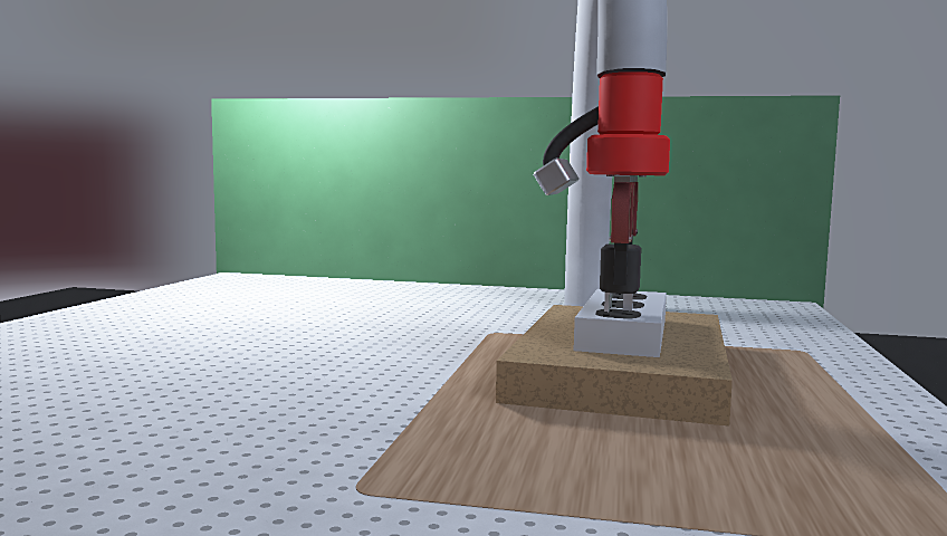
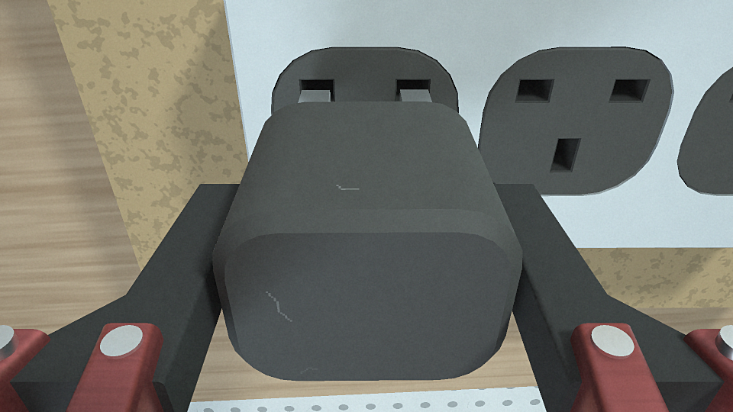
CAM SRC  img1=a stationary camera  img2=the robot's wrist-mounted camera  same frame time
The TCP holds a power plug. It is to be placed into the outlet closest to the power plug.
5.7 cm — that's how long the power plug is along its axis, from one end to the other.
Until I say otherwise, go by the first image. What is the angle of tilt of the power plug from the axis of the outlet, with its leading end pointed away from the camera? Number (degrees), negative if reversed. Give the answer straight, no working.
0
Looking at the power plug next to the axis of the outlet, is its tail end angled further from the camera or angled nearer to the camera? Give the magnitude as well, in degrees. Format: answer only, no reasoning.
0°
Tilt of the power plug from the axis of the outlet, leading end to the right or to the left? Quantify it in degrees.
0°
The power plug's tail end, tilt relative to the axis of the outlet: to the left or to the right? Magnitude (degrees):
0°
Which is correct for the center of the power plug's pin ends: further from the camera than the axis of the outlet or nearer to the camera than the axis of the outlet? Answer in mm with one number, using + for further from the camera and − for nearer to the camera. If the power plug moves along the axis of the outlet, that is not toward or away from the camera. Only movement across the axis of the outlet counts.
0.0
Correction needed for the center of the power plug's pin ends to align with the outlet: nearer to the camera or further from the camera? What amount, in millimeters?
0.0 mm
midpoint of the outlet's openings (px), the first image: (618, 313)
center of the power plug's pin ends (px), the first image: (618, 310)
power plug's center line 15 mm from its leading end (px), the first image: (619, 293)
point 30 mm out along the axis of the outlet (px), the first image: (619, 279)
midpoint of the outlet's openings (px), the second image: (364, 128)
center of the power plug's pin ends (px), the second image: (365, 135)
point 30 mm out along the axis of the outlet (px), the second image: (365, 196)
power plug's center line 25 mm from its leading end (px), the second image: (365, 191)
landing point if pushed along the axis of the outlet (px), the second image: (365, 130)
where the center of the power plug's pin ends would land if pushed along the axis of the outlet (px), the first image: (618, 313)
